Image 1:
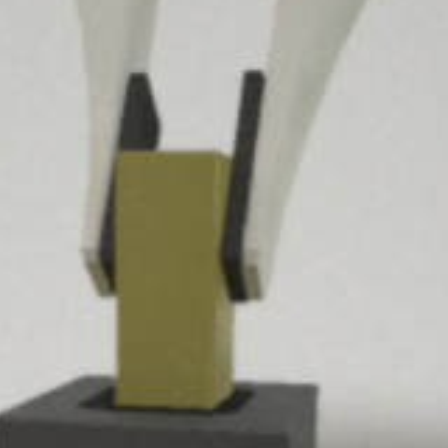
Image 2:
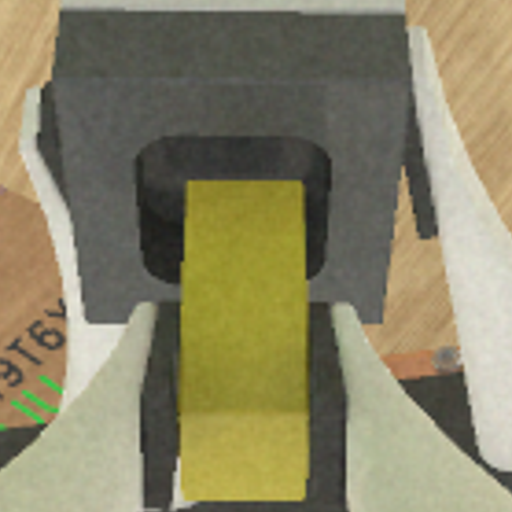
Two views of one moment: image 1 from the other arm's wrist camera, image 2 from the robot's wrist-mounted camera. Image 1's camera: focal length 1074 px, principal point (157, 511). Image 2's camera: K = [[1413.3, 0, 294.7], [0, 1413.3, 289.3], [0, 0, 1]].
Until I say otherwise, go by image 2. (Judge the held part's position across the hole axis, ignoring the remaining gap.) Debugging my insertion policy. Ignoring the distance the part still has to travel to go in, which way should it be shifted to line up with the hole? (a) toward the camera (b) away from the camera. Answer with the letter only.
a

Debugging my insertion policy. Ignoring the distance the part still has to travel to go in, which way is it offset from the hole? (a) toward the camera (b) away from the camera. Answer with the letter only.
b

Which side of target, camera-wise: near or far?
Far.

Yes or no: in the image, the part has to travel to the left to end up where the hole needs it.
Yes

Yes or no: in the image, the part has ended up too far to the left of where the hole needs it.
No

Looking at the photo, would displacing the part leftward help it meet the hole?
Yes
